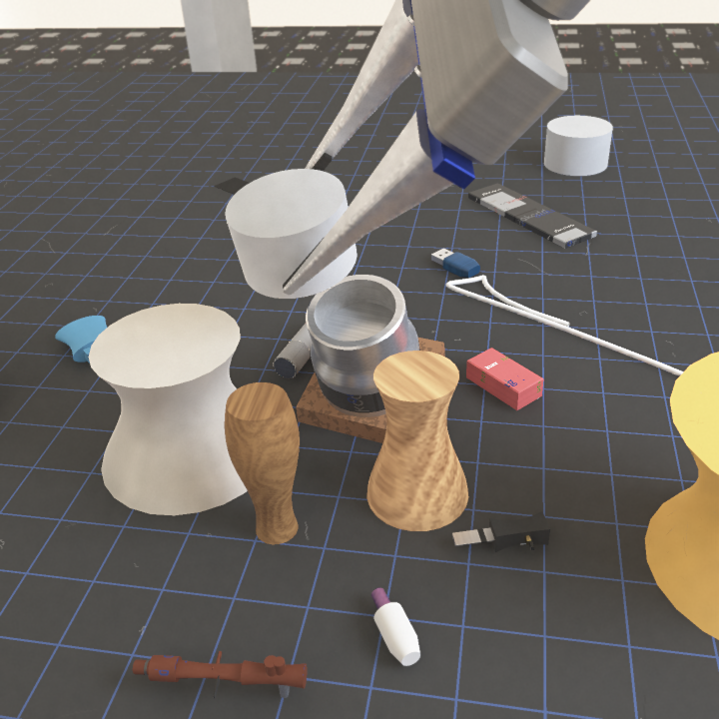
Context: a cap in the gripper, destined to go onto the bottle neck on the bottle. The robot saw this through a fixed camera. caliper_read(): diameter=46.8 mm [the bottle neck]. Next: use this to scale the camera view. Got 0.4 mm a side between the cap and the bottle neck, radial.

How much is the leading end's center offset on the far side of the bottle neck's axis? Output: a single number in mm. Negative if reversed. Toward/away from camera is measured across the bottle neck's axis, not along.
9.9

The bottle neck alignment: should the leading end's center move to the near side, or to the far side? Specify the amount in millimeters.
Near side, 9.9 mm

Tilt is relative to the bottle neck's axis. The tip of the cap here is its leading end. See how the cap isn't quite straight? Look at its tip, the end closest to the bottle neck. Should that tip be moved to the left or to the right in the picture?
Right

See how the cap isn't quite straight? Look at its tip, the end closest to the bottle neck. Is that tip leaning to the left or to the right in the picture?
Left

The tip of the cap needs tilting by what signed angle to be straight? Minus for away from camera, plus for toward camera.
-7°

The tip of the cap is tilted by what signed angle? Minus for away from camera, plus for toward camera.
+7°

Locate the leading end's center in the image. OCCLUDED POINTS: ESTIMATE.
(300, 262)

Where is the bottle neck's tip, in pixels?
(354, 309)

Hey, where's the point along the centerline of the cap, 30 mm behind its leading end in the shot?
(285, 204)

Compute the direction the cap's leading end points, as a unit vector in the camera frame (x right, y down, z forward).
[0.16, 0.71, 0.68]

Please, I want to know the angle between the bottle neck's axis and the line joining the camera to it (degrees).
44°

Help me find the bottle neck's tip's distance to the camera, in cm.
37.1 cm

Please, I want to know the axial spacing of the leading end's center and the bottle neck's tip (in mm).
28.0 mm

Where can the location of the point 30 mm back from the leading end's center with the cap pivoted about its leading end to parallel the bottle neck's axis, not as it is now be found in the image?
(284, 210)

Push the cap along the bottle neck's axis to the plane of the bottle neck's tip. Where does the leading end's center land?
(313, 304)
